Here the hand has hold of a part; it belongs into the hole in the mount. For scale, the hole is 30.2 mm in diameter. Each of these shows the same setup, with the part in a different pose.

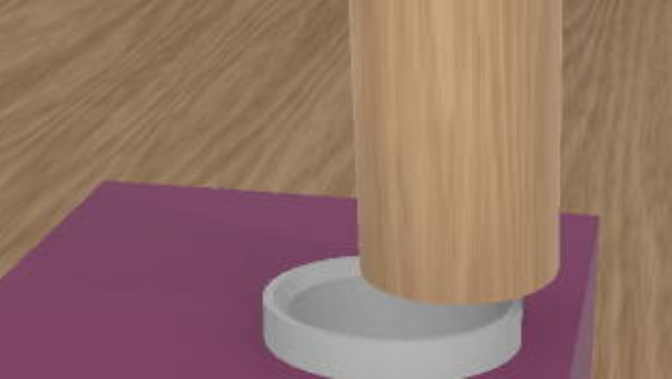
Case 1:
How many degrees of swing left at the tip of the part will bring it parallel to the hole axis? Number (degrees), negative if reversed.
2
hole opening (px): (393, 296)
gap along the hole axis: 2.2 mm

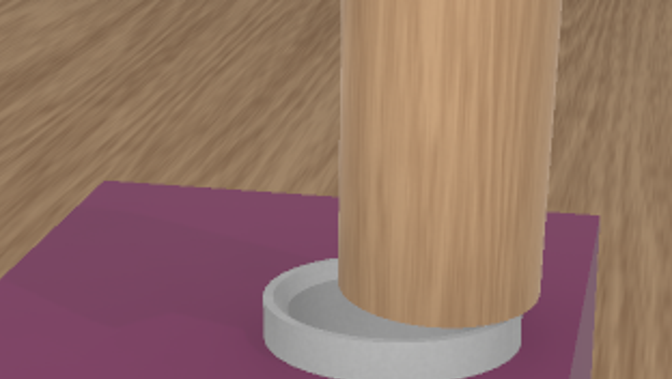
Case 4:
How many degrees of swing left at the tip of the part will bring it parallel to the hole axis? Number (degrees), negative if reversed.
-2
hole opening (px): (393, 296)
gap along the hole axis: 1.4 mm

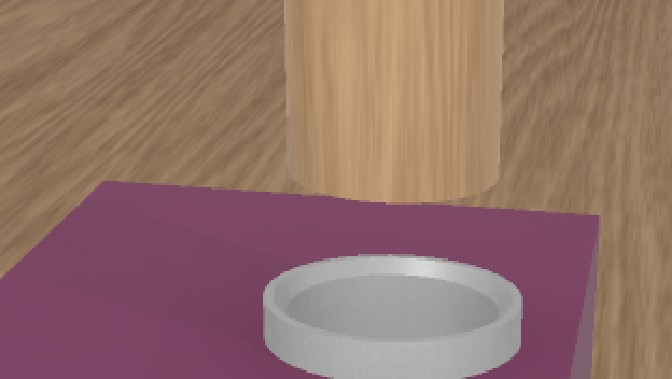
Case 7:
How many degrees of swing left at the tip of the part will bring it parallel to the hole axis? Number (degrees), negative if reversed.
0
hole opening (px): (393, 296)
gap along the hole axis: 18.1 mm

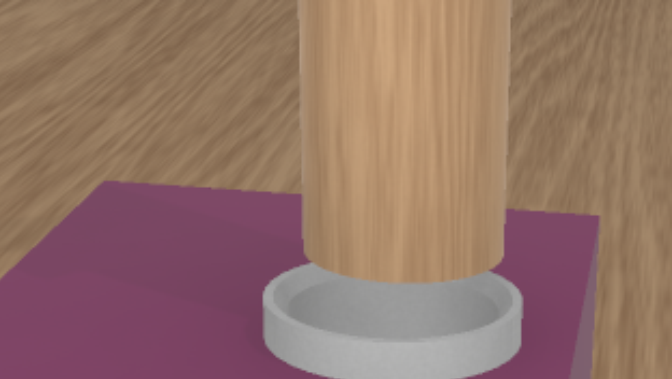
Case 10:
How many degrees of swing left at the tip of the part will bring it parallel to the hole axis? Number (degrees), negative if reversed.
0
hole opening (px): (393, 296)
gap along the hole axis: 4.4 mm

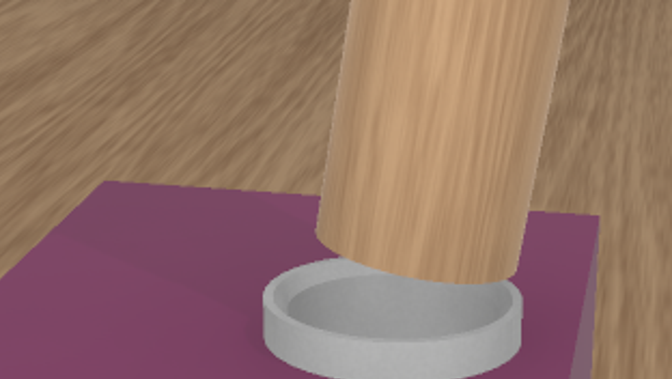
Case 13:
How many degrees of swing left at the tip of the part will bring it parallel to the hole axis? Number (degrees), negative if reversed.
-9
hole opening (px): (393, 296)
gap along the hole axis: 6.2 mm

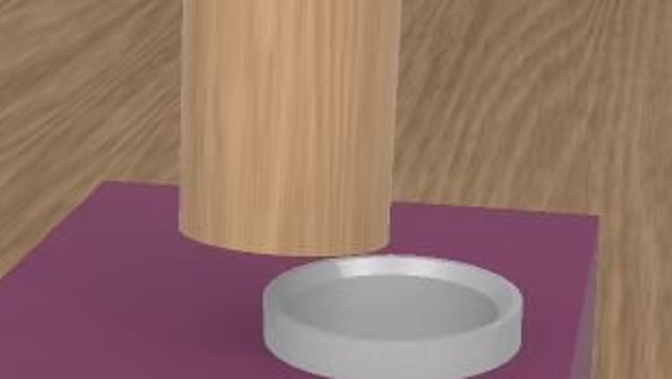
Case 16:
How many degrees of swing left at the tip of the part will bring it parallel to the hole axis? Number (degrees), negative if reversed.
-3
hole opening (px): (393, 296)
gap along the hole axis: 8.5 mm

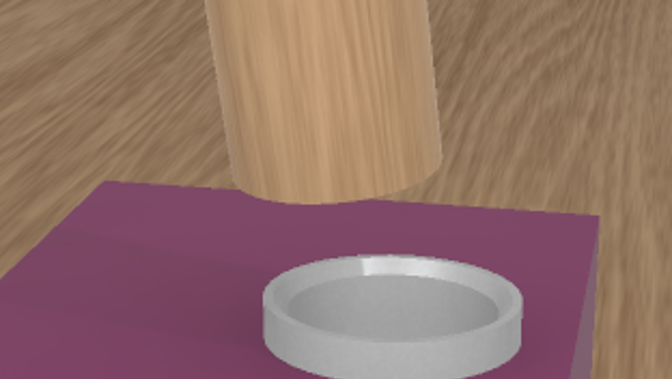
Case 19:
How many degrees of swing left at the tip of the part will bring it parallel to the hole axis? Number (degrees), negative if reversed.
6
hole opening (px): (393, 296)
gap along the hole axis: 18.4 mm

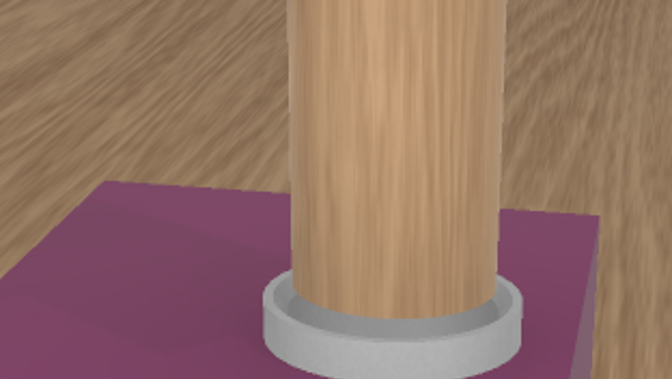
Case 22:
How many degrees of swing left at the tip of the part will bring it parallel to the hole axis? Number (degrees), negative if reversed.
0
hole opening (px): (393, 296)
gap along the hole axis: 1.8 mm
